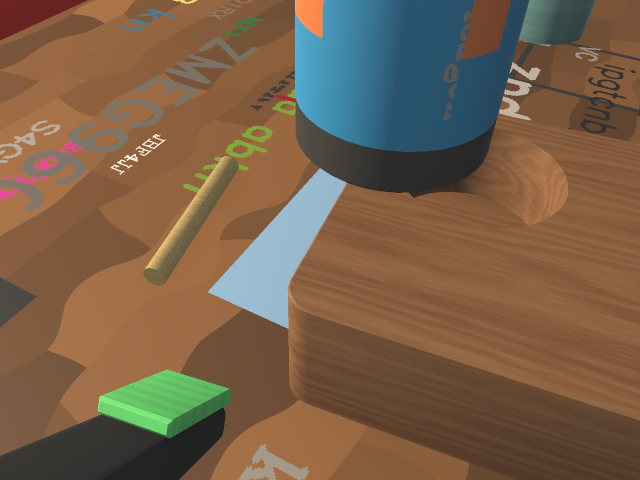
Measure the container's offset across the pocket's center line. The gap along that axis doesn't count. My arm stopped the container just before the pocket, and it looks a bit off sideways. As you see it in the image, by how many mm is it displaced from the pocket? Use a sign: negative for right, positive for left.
+30.2 mm
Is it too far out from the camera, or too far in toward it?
Too far in toward the camera, 26.0 mm.
